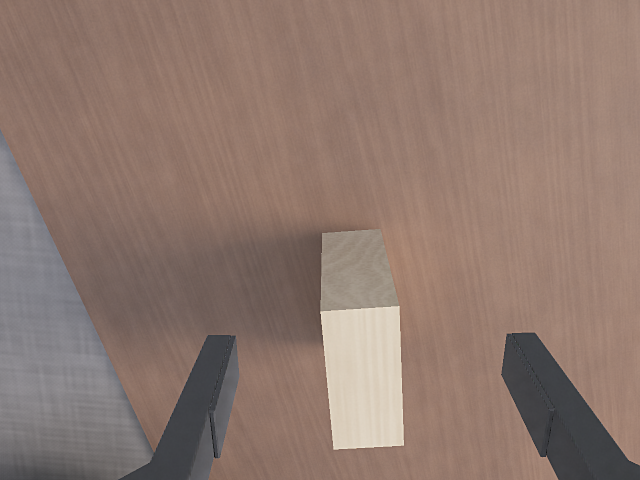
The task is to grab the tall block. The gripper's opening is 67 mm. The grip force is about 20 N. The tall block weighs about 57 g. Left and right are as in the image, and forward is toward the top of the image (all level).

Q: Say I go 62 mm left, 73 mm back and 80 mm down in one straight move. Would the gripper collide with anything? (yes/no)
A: yes
